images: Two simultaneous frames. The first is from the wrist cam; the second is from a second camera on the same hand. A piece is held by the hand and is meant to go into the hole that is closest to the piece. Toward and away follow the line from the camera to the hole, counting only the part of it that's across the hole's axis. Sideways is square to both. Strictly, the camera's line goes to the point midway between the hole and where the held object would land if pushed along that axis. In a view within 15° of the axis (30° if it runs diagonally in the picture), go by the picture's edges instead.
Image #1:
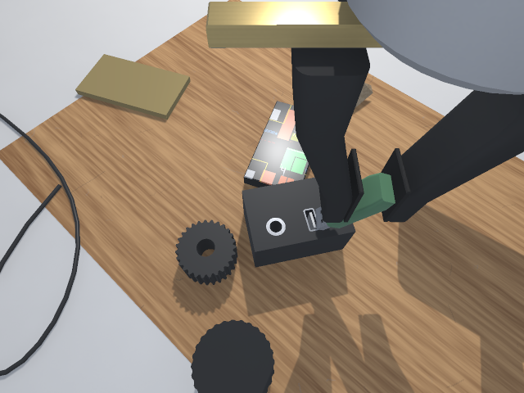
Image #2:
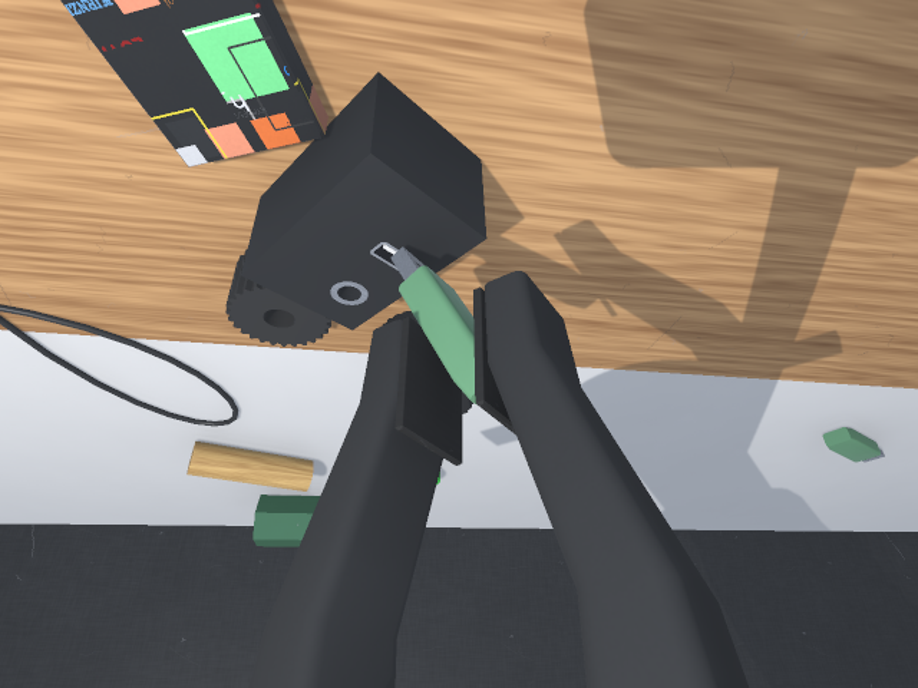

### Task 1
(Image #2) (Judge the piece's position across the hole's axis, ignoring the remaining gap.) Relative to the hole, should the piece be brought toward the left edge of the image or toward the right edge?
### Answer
It should be brought toward the left edge.

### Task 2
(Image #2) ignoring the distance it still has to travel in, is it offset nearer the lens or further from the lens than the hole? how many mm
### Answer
nearer the lens, 1 mm

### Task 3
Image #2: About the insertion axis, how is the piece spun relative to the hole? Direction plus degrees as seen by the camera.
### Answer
CW 12°

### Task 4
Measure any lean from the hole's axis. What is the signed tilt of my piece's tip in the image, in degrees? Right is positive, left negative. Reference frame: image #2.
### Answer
-23°

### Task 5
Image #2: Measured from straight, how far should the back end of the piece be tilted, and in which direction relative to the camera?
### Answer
12°, away from the camera

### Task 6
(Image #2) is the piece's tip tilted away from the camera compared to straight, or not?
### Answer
yes
